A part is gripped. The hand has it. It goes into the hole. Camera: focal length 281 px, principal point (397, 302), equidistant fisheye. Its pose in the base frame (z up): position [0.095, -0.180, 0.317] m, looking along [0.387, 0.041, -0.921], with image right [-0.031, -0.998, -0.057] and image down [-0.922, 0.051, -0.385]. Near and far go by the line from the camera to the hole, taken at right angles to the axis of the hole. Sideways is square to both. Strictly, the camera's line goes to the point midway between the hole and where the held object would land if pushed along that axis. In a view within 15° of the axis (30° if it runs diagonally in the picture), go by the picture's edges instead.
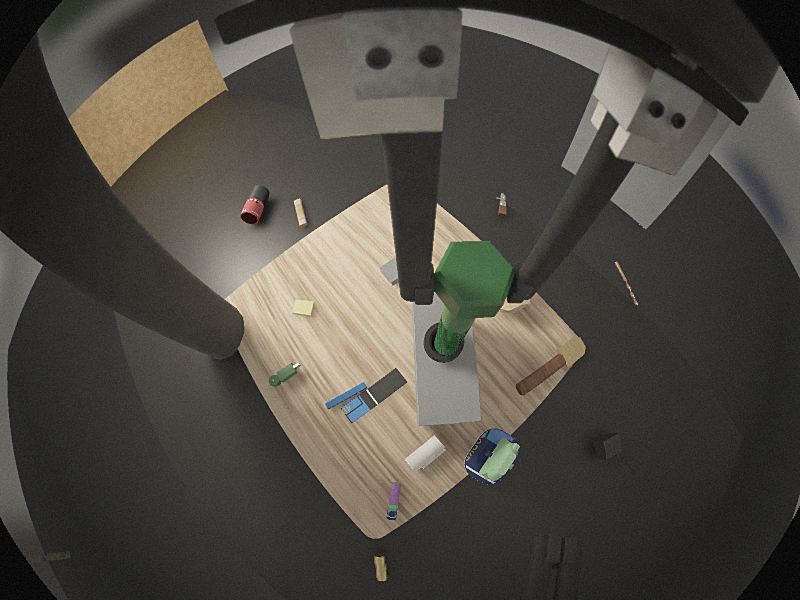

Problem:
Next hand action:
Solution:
Shift the part 2 mm left and 2 mm away from the camera. Then slide it straight in.

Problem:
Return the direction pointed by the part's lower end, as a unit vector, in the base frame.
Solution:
[0.00, 0.00, -1.00]

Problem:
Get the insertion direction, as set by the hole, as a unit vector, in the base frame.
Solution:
[0.00, 0.00, -1.00]

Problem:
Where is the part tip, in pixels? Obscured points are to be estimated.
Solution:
(446, 344)

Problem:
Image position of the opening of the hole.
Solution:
(444, 340)

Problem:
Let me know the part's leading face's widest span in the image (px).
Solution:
22

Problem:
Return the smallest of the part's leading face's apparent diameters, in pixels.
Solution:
21

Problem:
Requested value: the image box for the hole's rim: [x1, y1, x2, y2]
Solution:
[431, 328, 457, 353]

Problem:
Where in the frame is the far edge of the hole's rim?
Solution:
(449, 329)

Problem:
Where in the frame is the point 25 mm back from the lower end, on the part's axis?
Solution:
(449, 335)

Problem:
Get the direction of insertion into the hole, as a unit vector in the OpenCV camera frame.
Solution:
[0.06, 0.39, 0.92]

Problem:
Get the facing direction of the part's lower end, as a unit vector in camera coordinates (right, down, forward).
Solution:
[0.06, 0.39, 0.92]

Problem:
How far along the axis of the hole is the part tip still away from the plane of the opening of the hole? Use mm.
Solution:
Hard to tell at this size: about 0 to 20 mm. A closer look would settle it.

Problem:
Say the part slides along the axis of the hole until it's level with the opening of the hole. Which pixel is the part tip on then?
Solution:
(446, 344)

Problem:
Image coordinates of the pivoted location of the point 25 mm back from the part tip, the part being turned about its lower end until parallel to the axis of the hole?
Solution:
(449, 335)

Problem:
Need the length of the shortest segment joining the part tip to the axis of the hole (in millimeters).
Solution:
3
